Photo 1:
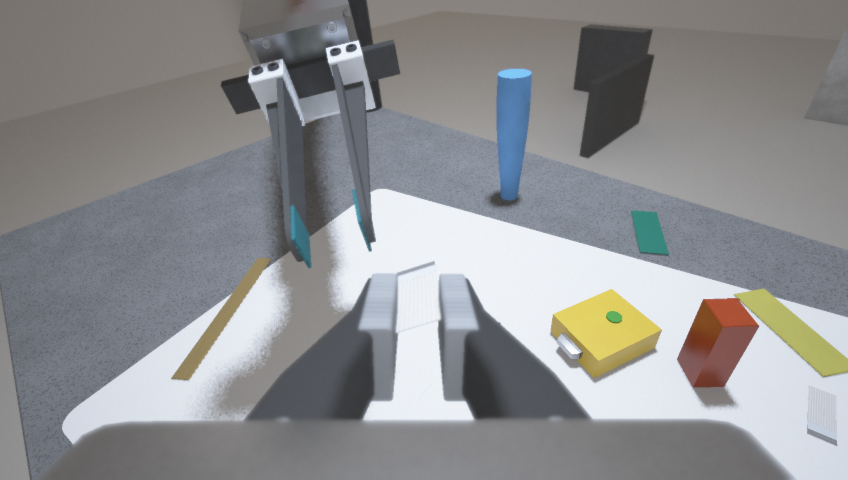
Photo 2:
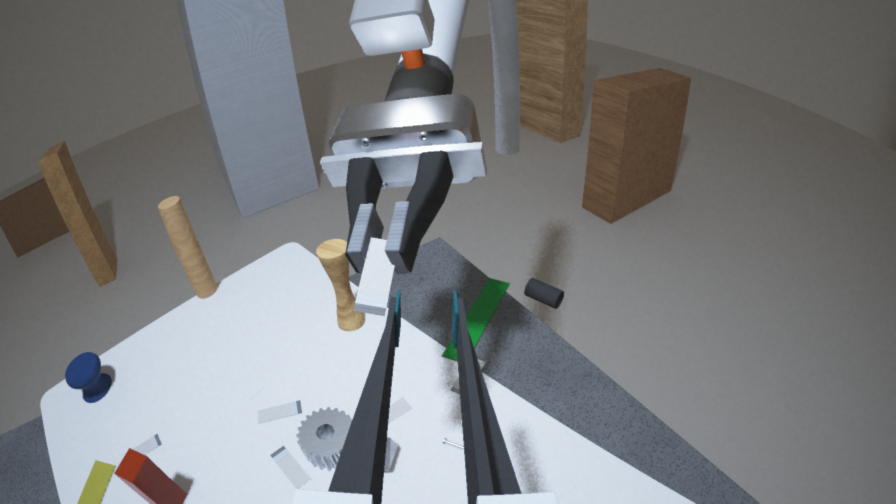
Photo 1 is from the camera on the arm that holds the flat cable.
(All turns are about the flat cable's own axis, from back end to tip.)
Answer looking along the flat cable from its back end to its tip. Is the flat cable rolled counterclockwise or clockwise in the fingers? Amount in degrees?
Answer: 19.0° counterclockwise
